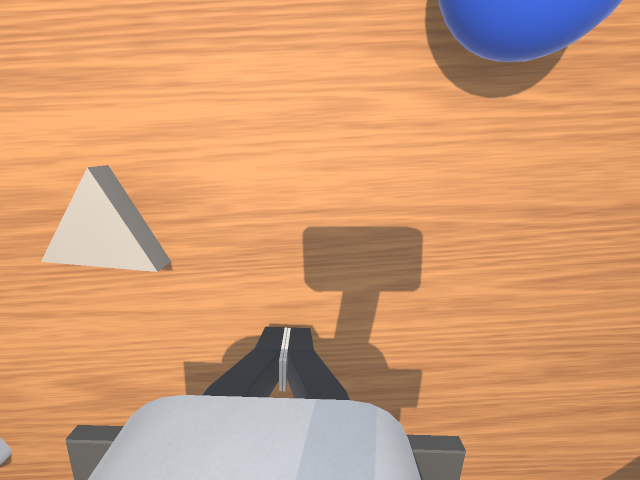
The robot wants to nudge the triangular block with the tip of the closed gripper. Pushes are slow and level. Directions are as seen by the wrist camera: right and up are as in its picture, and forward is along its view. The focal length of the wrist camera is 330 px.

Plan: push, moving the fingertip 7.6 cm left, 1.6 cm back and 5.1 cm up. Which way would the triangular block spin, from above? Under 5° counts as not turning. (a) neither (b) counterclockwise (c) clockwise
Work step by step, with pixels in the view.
The push goes from (287, 341) to (110, 237).
In the view, it goes mostly left.
The center of mass is at (105, 231).
The push's line passes through the center of mass.
Pushing left, through the center of mass, slides it with almost no turn.
Answer: a
